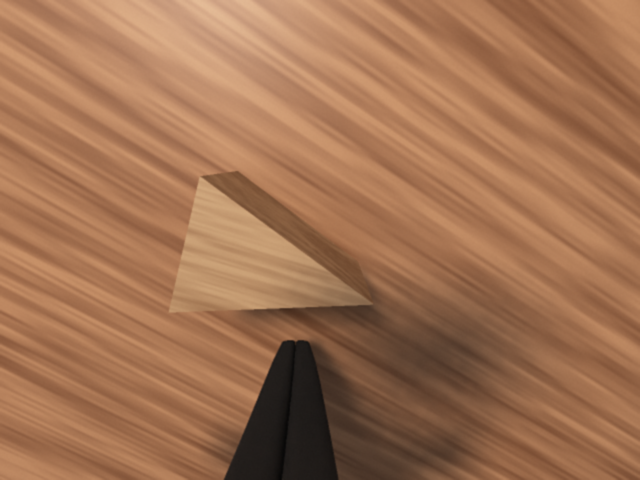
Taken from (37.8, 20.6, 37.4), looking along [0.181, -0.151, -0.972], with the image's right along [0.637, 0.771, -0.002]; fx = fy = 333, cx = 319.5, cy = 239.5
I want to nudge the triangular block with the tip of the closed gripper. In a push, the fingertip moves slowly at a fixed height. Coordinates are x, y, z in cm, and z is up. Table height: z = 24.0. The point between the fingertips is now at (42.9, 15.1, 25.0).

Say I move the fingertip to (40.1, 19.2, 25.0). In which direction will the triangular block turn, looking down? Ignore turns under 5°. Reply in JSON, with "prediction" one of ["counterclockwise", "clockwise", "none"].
{"prediction": "counterclockwise"}
